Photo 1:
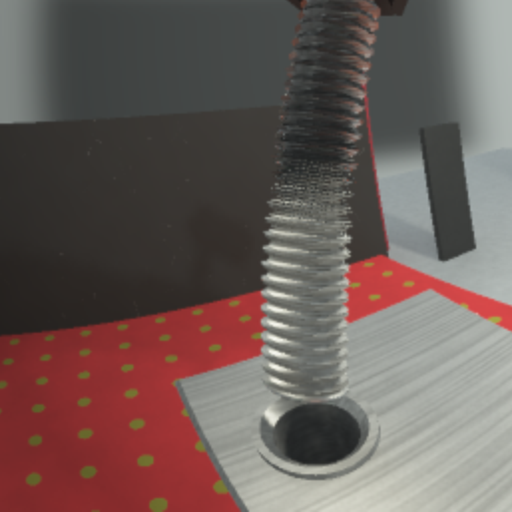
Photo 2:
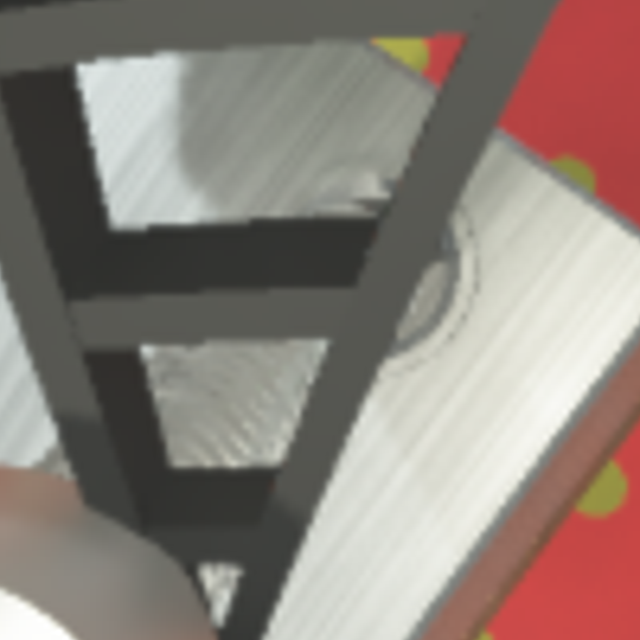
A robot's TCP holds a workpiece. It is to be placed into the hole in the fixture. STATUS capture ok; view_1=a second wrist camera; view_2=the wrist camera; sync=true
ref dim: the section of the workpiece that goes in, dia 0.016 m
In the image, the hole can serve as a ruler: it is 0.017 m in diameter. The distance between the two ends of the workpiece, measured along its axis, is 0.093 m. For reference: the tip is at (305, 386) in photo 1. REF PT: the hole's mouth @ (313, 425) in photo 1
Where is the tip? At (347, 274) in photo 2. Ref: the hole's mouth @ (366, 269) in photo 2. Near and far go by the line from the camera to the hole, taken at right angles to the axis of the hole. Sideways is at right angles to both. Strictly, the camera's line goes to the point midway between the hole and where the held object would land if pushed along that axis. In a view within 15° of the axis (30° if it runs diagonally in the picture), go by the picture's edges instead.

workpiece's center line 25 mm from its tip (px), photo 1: (306, 255)
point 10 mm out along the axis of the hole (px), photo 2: (345, 257)
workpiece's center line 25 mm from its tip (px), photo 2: (279, 351)
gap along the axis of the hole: 9 mm
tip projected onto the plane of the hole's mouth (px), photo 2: (366, 284)
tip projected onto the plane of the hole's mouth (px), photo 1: (316, 419)
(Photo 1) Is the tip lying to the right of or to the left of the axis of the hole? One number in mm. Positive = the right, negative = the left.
1
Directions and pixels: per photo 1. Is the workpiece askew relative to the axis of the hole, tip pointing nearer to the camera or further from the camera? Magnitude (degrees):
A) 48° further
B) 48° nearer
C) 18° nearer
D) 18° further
C
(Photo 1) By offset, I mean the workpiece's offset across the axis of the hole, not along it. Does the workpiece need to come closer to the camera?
Yes.
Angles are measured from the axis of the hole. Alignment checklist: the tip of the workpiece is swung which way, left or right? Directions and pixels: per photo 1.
left
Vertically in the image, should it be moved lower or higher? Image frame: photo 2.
Higher
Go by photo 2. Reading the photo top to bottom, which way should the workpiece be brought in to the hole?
Toward the top
